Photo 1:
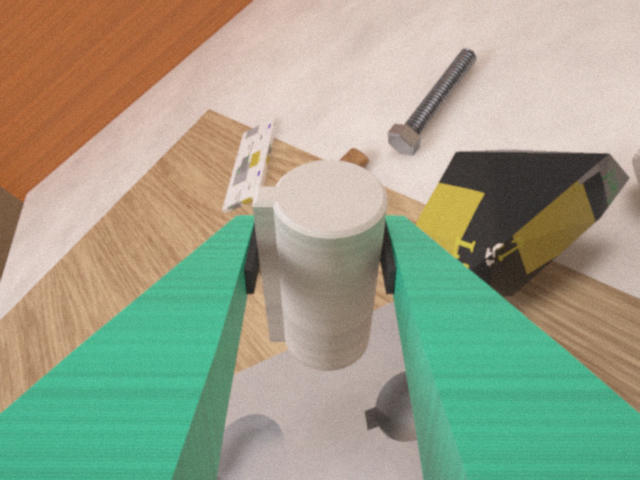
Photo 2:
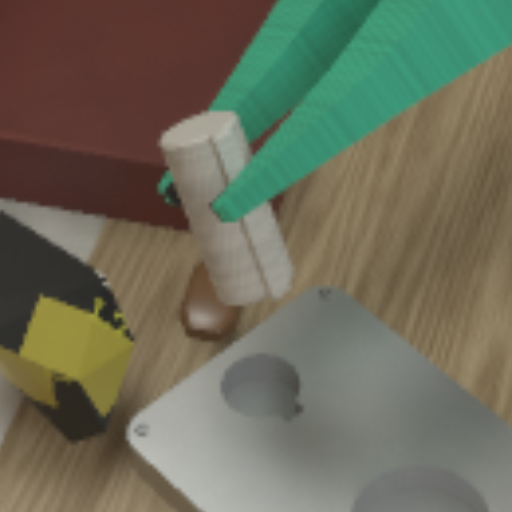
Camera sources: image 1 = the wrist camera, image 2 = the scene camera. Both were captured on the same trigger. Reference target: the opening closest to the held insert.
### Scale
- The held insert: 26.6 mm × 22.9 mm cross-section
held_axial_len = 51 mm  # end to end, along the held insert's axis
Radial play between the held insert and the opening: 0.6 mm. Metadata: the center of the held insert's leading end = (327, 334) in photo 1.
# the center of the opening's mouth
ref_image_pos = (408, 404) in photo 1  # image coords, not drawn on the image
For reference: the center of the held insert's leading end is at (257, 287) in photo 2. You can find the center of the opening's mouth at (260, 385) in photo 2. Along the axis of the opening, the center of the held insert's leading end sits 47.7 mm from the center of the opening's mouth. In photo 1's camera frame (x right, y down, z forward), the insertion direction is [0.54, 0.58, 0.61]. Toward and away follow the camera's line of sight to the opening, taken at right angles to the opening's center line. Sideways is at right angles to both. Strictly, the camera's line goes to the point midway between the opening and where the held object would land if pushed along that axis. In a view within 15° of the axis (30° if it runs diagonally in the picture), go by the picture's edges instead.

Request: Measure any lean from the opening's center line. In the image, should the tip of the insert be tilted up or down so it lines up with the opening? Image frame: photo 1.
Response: up
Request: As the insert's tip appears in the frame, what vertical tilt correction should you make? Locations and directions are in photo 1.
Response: Tip tilted up
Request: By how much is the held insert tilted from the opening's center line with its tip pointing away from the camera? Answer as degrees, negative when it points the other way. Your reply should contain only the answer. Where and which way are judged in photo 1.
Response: 22
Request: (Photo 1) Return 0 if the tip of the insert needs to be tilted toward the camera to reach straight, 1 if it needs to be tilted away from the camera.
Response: 0
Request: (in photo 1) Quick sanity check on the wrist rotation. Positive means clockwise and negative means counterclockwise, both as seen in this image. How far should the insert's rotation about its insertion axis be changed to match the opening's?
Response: -6°
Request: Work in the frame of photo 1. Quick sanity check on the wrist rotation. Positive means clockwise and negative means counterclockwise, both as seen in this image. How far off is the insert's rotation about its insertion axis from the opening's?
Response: 6°
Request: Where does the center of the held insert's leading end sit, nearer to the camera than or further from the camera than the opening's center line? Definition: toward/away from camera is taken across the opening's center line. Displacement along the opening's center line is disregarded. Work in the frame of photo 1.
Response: Further
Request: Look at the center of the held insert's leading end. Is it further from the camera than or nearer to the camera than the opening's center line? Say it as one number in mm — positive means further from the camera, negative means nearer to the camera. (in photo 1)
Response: 1
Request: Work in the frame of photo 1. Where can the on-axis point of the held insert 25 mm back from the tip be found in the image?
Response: (328, 275)
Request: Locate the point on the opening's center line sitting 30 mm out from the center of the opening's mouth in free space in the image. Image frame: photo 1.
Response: (363, 363)
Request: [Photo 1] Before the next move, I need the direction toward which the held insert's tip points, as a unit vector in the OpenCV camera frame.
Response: [0.01, 0.67, 0.74]
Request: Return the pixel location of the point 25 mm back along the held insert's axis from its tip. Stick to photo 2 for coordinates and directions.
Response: (228, 209)
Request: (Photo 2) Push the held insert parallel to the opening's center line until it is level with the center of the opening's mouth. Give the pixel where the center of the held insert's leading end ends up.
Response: (262, 389)
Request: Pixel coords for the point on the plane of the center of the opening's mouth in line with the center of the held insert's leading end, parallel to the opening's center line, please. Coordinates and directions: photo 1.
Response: (403, 404)
